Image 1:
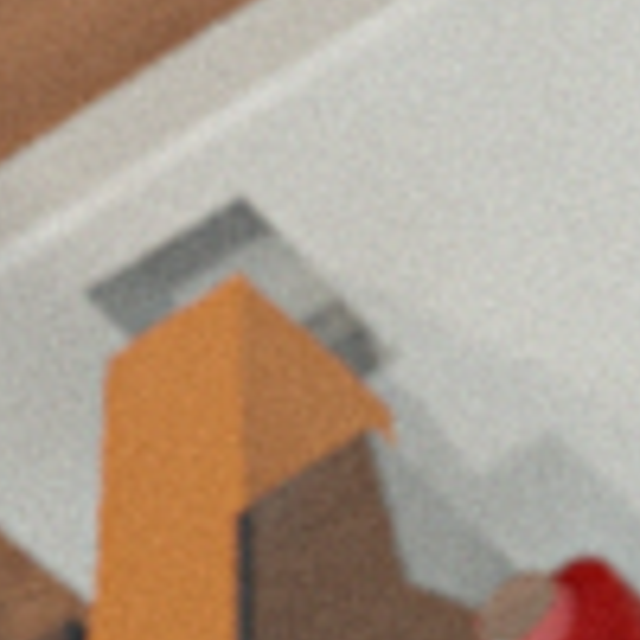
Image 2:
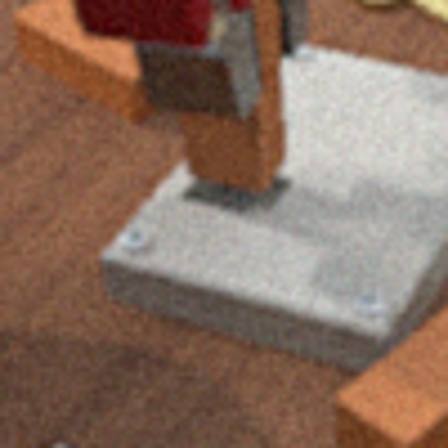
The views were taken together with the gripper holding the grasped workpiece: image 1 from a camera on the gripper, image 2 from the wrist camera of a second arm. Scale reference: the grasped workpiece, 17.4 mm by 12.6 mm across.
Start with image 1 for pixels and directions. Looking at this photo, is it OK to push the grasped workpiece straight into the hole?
Not yet. Twist the grasped workpiece 3° clockwise, as seen from its rear end. Then push it straight in.
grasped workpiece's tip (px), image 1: (250, 381)
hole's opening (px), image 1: (243, 325)
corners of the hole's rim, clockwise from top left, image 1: (78, 292), (243, 192), (403, 358), (243, 445)
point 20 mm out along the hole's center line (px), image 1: (246, 520)
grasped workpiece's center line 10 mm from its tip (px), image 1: (252, 479)
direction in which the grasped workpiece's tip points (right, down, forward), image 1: [-0.01, -0.72, 0.69]
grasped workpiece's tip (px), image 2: (238, 169)
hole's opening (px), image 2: (236, 189)
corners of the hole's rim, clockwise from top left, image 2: (211, 158), (294, 179), (263, 220), (178, 198)
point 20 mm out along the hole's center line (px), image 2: (229, 111)
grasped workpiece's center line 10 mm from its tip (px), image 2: (234, 130)
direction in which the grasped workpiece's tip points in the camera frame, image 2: [0.02, 0.76, 0.65]
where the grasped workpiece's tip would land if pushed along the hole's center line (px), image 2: (239, 189)
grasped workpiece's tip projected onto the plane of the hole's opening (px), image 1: (249, 331)
